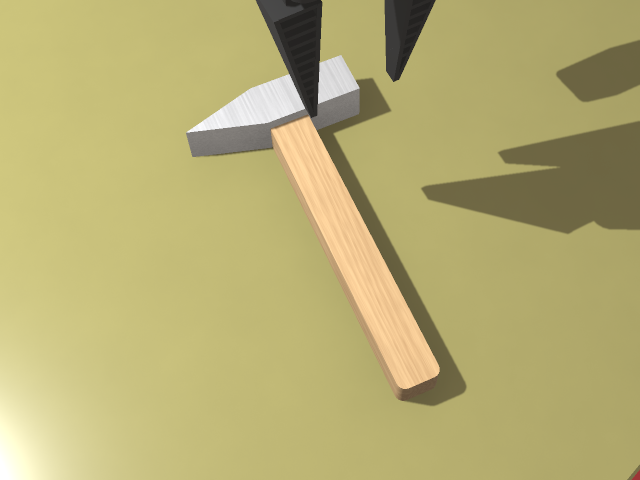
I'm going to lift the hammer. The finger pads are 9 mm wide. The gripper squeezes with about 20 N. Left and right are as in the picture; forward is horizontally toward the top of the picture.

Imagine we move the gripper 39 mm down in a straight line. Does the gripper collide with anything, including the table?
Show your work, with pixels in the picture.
Path of the gripper's tip: (352, 93) to (351, 128)
Height above the table: 100 mm to 62 mm
Nothing is in the way.
Answer: No.
